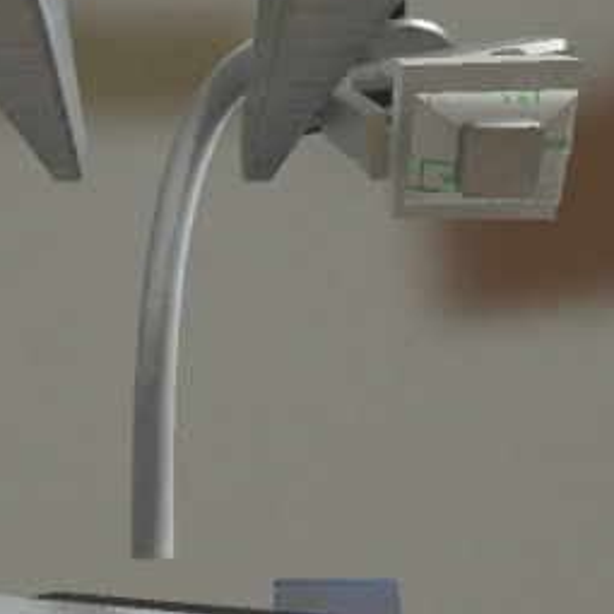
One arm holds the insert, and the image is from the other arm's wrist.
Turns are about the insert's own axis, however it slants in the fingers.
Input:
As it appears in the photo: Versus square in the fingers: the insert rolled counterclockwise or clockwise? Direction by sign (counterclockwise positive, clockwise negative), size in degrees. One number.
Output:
-6.9

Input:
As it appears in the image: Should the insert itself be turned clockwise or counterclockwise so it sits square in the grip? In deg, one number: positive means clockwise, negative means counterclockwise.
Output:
-6.9

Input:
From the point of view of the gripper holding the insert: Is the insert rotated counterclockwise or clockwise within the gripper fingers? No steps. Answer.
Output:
Counterclockwise

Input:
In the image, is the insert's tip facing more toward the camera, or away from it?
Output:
Toward

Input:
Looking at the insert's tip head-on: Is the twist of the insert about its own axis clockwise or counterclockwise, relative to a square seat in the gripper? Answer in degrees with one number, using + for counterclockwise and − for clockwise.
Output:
-6.9
